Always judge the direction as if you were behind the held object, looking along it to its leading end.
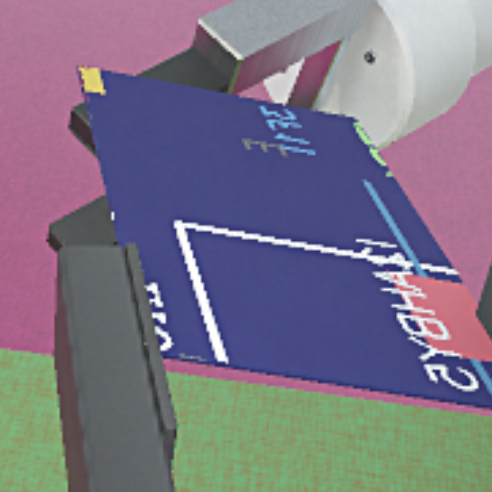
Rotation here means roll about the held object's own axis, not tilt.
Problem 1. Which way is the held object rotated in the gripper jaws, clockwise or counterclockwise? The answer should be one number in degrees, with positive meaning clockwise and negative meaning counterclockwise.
13
